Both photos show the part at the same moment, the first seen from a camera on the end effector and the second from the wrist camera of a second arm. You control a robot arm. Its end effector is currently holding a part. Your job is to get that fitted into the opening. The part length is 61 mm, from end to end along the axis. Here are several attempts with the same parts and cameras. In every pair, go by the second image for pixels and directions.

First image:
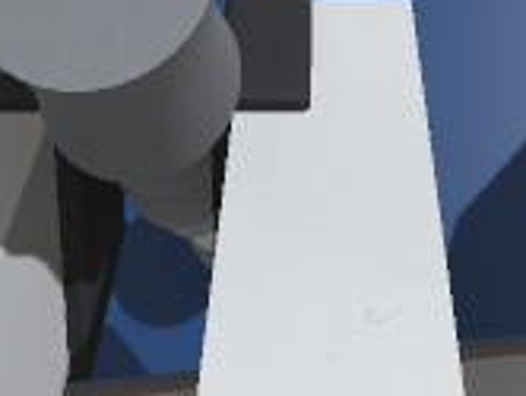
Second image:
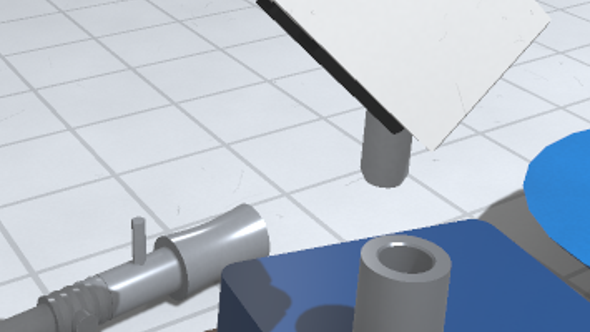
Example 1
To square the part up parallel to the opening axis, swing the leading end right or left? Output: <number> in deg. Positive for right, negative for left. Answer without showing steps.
0

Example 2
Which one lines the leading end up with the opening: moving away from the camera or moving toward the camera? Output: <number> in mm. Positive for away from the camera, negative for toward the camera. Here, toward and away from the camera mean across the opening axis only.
-0.9

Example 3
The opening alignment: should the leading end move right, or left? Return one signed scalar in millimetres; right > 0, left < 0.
4.1
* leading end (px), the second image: [383, 179]
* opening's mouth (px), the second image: [406, 257]
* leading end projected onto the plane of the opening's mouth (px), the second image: [375, 250]

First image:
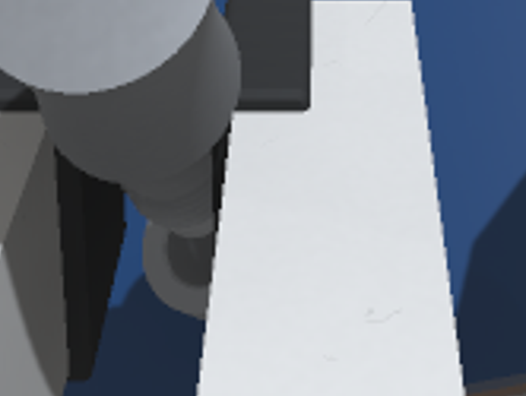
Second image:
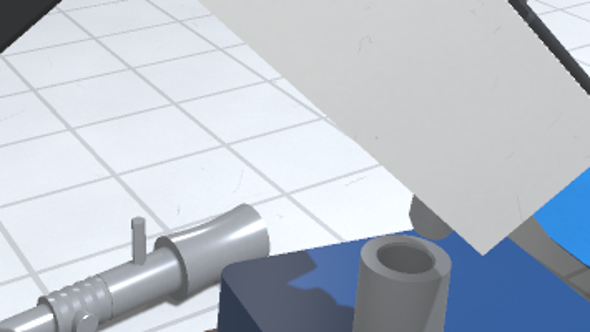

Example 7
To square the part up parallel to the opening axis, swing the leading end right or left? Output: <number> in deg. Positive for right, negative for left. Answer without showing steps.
6

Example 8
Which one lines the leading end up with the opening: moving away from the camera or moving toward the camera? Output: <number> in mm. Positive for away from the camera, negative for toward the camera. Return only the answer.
-0.6

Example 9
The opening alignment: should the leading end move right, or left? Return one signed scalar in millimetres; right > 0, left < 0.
-2.8
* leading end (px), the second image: [430, 226]
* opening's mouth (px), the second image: [406, 257]
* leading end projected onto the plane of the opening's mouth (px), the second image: [426, 258]

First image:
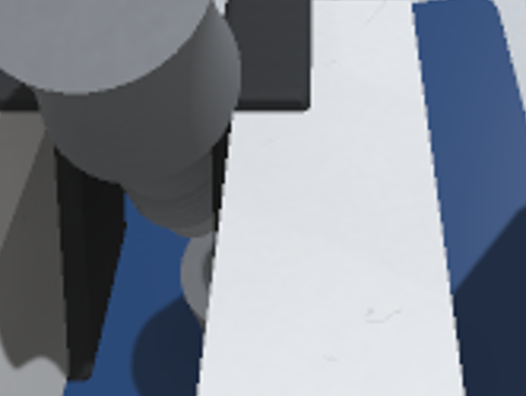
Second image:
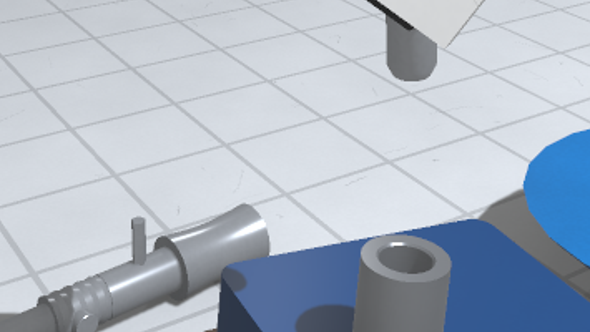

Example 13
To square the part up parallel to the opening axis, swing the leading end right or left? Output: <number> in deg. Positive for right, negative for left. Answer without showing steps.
-6

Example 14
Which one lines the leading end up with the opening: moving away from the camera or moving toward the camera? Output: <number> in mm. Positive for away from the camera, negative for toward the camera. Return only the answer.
0.9

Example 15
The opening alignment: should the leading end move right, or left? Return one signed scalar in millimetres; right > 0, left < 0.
2.0
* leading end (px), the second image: [411, 72]
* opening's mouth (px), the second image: [406, 257]
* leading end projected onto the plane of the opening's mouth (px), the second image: [390, 258]

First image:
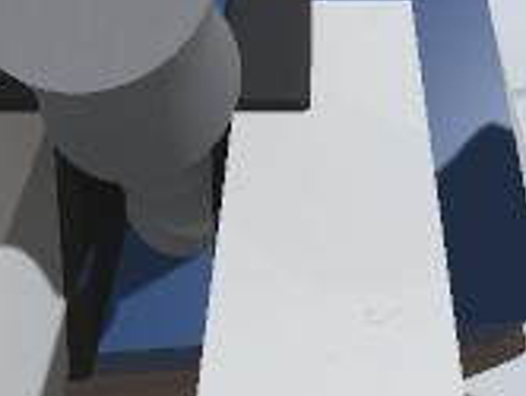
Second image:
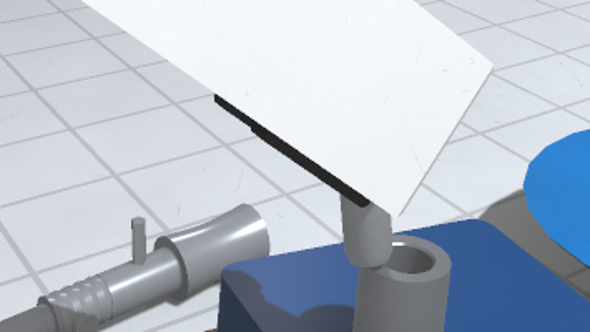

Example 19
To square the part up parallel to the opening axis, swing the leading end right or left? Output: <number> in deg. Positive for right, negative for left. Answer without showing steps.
-10

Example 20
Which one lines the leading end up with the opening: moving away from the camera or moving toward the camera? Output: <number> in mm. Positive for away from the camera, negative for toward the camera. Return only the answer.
2.9

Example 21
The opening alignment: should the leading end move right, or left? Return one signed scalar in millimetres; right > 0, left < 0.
4.8
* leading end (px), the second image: [369, 259]
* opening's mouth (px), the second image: [406, 257]
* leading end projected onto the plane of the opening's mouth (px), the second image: [368, 263]

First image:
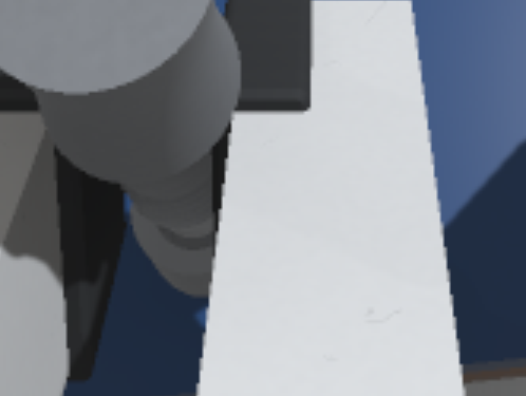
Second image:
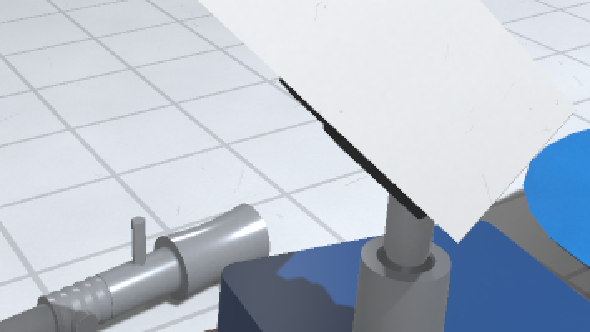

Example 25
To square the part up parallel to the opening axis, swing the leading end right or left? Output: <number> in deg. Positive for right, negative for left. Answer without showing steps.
0

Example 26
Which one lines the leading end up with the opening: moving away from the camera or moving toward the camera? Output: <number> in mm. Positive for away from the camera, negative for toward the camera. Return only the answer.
0.0

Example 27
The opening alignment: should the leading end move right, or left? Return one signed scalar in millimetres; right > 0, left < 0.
0.0
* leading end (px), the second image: [406, 256]
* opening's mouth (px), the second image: [406, 257]
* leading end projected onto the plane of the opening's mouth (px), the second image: [406, 257]

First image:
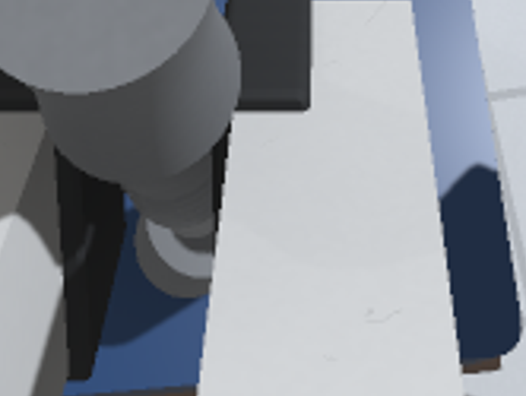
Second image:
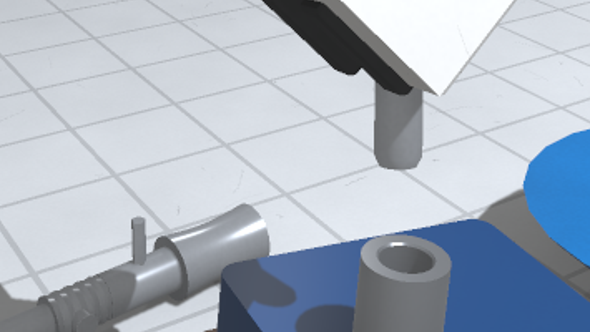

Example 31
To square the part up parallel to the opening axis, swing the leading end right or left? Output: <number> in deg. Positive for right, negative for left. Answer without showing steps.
-6

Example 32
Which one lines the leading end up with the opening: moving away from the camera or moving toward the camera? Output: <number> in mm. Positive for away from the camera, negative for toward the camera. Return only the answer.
-1.4

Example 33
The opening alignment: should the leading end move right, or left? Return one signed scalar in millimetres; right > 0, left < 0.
2.4
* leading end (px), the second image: [398, 165]
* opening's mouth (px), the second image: [406, 257]
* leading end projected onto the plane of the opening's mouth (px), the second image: [388, 249]
